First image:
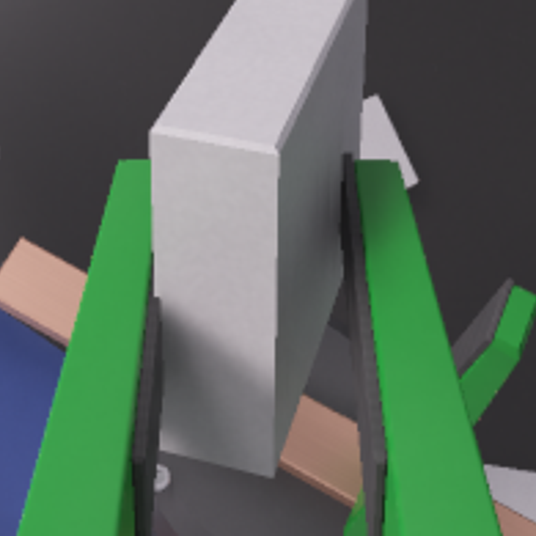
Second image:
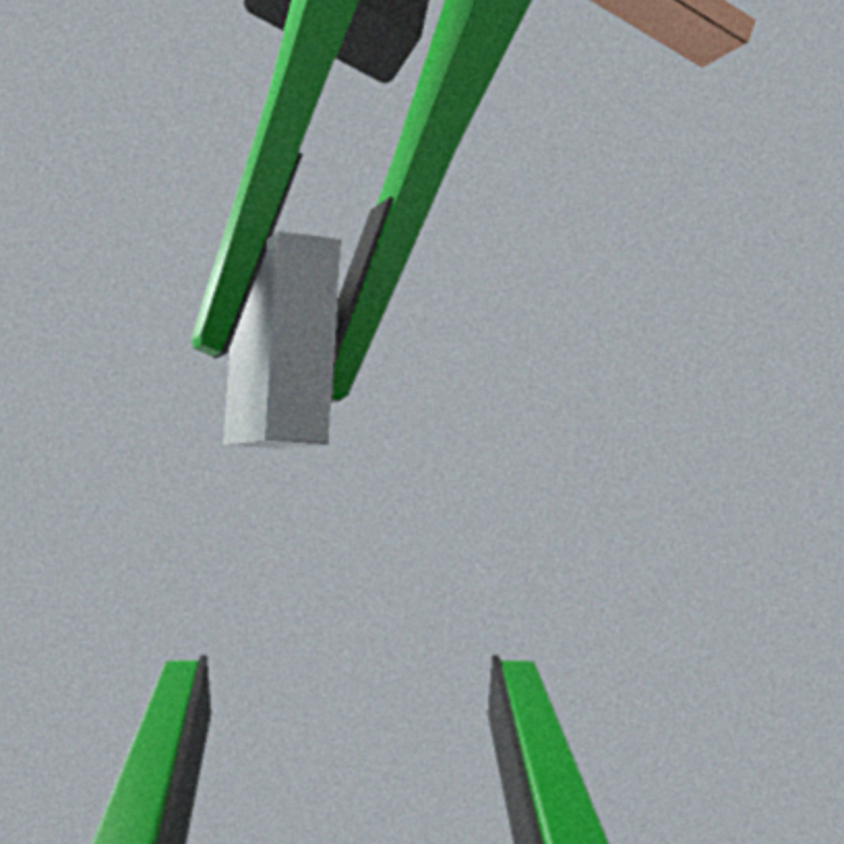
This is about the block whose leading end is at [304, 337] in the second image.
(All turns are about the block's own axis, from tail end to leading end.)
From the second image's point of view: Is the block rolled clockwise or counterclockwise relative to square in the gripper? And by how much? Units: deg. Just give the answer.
Counterclockwise, 17 degrees

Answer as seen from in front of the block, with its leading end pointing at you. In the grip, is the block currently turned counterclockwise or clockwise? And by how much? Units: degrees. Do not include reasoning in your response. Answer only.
Counterclockwise, 17 degrees

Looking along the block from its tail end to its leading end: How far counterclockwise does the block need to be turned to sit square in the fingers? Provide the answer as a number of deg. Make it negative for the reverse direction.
+17

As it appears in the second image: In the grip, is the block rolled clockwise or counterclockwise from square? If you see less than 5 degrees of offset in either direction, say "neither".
Counterclockwise
